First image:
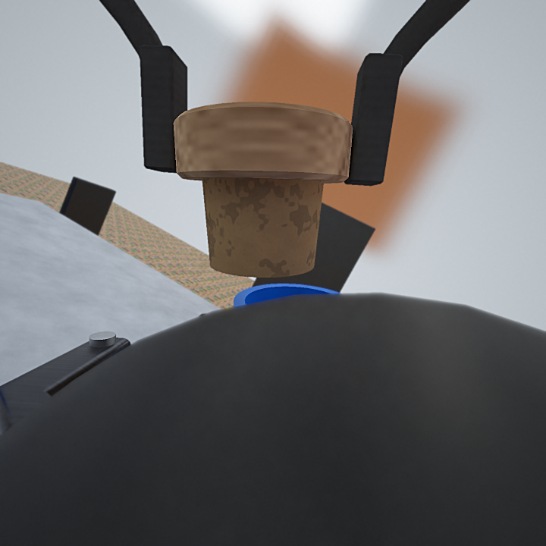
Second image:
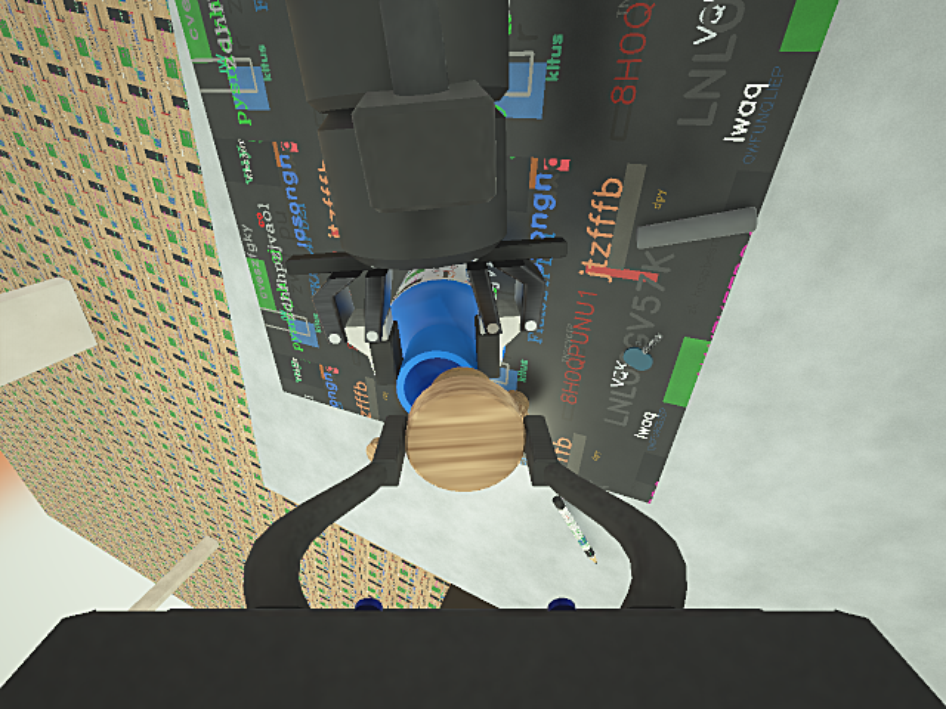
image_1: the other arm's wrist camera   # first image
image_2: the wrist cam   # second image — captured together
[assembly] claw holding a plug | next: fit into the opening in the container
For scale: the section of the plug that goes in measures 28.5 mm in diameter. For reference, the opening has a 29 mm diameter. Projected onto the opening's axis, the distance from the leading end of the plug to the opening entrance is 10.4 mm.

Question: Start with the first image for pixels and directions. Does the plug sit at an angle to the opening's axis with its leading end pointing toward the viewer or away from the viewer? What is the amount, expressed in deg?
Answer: 1° away

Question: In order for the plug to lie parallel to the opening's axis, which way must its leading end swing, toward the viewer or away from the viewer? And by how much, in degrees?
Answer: 1° toward

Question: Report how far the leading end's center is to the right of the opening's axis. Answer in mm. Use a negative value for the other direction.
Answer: -10

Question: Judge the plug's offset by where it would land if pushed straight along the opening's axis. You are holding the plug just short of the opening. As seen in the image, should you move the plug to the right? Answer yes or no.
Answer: Yes

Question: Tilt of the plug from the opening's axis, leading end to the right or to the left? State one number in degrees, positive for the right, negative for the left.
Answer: 2

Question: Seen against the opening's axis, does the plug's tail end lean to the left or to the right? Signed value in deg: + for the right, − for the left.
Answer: -2

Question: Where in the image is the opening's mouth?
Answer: (297, 302)

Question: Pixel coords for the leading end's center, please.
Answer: (262, 263)

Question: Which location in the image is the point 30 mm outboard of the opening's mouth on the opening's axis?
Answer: (307, 187)

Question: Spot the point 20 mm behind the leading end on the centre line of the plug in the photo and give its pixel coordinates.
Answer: (263, 183)

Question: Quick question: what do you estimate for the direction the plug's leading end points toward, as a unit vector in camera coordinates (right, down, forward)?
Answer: [-0.02, 0.96, 0.28]

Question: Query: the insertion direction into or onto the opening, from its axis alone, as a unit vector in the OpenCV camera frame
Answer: [-0.06, 0.96, 0.27]

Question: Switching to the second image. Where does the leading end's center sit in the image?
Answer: (462, 397)

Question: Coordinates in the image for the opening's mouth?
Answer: (438, 389)

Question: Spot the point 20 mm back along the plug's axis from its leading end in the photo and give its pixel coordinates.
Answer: (464, 424)

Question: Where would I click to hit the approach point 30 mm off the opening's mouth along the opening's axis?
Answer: (433, 428)

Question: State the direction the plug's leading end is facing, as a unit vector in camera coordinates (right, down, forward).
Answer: [-0.05, -0.39, 0.92]

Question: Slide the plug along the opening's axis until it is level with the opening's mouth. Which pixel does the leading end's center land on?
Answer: (462, 385)

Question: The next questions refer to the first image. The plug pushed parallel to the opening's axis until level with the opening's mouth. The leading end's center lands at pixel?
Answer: (260, 301)

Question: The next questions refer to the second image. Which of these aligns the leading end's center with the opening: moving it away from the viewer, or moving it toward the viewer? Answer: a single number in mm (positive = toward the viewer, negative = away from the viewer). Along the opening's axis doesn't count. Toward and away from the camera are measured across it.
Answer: -2

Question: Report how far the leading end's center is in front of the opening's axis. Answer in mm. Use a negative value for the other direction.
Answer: 2

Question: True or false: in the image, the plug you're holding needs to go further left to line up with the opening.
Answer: True
